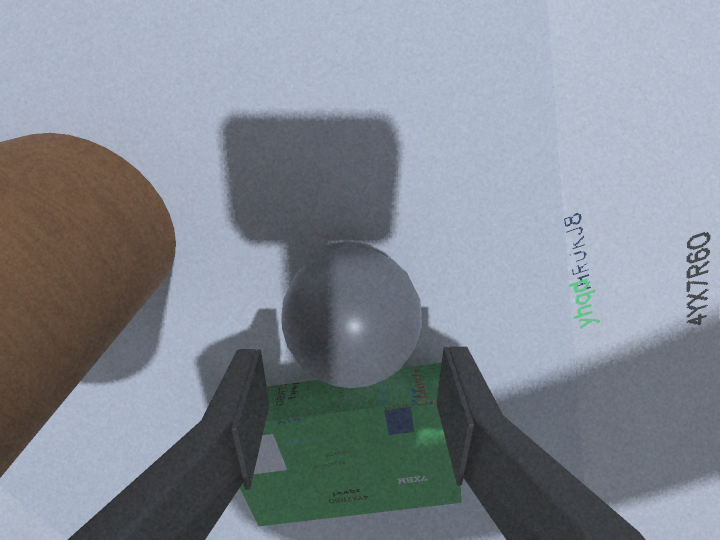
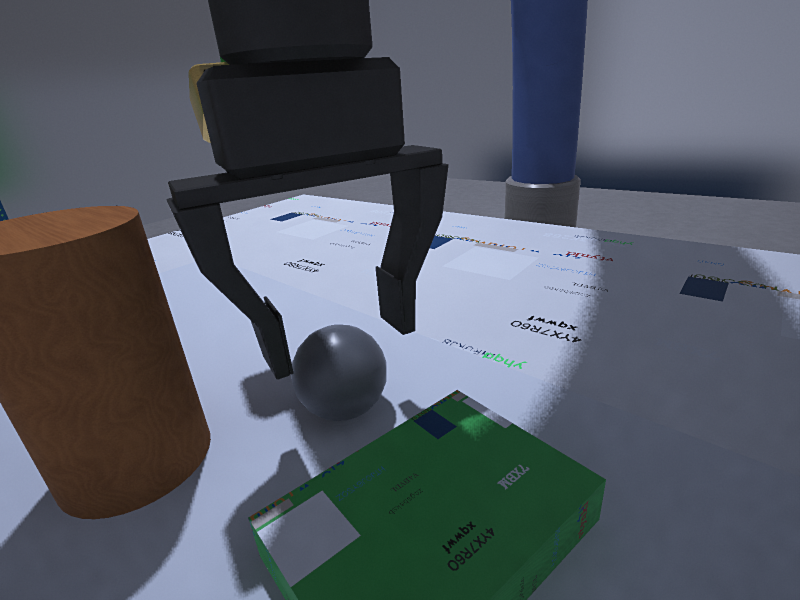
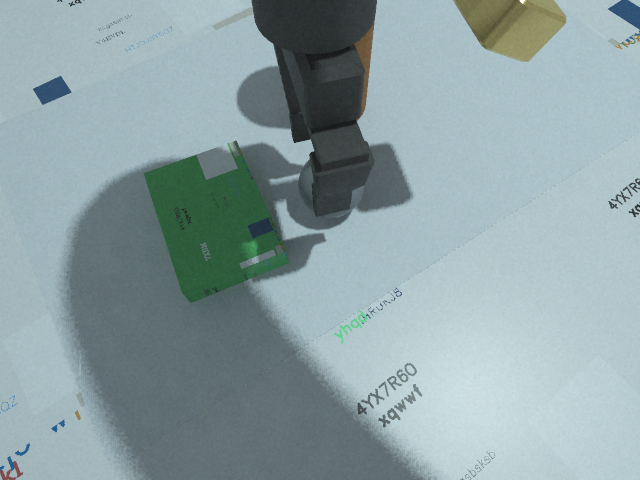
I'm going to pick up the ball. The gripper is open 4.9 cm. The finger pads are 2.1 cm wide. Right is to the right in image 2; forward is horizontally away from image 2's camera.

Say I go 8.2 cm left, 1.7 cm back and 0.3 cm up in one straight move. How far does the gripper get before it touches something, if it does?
About 1.5 cm
